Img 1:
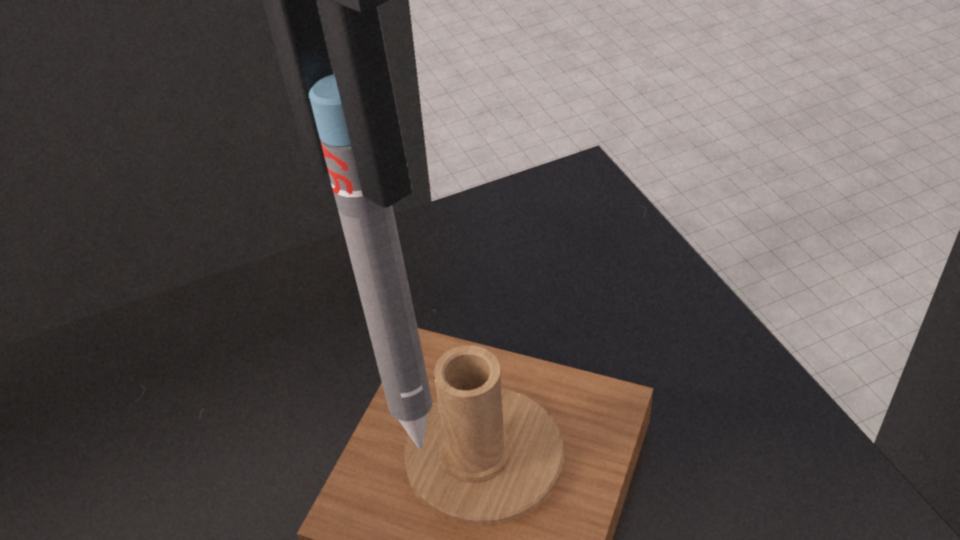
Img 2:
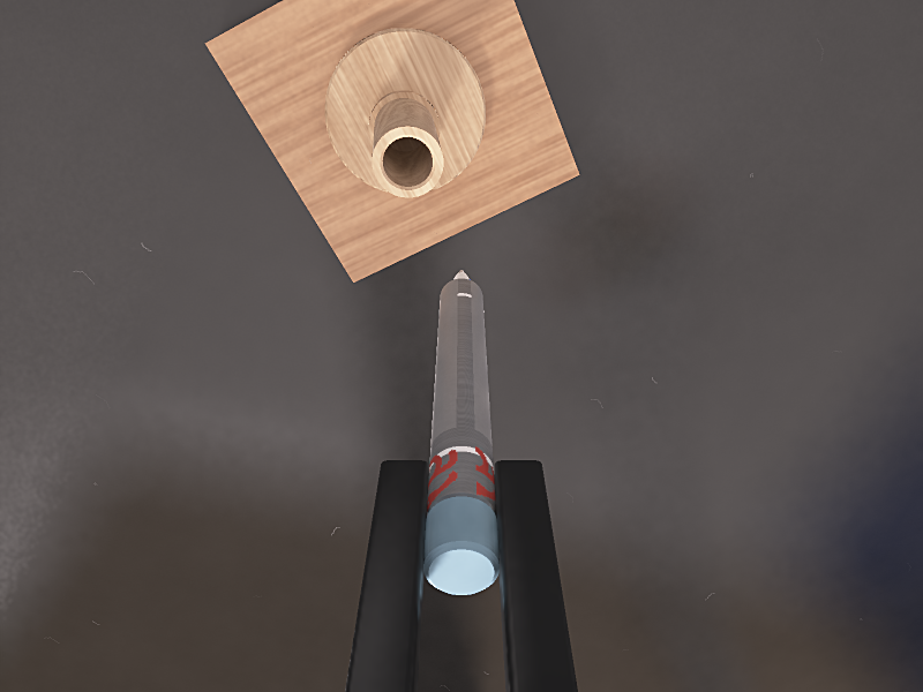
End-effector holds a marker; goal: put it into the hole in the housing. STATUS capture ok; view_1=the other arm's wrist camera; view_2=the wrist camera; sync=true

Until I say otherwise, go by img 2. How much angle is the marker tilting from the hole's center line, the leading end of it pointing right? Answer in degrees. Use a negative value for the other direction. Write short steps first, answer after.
Leading end at (461, 271)
50 mm back along its center line: (461, 345)
If it were straight, that would be at (478, 347)
The difference has a component of 17.0 px left
At about 3.66 px/mm, that's 17.0 / 3.66 = 4.6 mm
Its tail end leans asin(4.6 / 50) = 5° that way, so its leading end points right
Answer: 5
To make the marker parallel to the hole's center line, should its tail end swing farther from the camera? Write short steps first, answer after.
If it were straight, the marker would be seen about 25° from end-on
It's seen about 24° from end-on
Its tail end leans 25 - 24 = 1° closer to the camera, so its leading end points farther from the camera
Answer: Yes
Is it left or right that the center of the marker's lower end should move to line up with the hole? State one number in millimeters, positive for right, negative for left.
-10.9
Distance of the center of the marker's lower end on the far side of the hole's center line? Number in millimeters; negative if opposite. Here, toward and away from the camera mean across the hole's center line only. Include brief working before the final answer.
Img 2: leading end at (461, 271), hole at (408, 163)
Img 1: leading end at (420, 447), hole at (467, 370)
Let g be the gap along the axis, d the offset away from img 2's camera, and s the offset to the right in img 2
s ≈ 10.9 mm
In img 2 it looks 36.7 mm out along the axis: 0.27 g + 0.96 d - 0.09 s = 36.7
In img 1 it looks -22.4 mm out along the axis: 0.64 g - 0.58 d - 0.52 s = -22.4
Solving: g = 7.5 mm, d = 37.1 mm
Answer: 37.1
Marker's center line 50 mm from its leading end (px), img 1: (394, 332)
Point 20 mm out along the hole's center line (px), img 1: (463, 331)
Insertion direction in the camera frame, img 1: [0.05, 0.71, 0.70]
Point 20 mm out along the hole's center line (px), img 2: (409, 182)
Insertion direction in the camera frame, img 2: [-0.10, -0.51, 0.86]
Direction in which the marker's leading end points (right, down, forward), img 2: [0.00, -0.50, 0.87]
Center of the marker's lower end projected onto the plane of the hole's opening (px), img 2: (459, 263)
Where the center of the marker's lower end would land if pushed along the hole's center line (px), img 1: (422, 460)
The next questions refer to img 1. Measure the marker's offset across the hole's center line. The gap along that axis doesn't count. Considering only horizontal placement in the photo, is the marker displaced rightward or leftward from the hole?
It's displaced leftward.
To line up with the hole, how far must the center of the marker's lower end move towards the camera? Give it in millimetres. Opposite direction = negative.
-34.2
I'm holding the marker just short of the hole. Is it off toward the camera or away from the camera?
It's off toward the camera.
